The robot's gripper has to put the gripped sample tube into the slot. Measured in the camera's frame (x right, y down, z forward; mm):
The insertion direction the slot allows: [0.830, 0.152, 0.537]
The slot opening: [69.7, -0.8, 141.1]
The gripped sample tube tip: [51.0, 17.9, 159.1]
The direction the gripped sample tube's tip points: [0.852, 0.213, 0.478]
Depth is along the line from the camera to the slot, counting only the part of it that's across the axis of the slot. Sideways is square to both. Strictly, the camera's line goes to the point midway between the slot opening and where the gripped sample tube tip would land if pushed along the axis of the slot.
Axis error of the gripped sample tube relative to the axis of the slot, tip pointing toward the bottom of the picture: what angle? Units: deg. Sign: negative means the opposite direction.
3
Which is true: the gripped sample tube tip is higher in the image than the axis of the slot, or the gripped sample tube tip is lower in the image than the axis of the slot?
Lower
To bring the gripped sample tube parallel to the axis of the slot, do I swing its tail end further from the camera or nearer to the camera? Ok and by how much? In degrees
Nearer, 4 deg
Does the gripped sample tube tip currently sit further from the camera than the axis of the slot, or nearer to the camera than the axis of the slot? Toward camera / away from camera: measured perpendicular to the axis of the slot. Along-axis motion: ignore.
Further
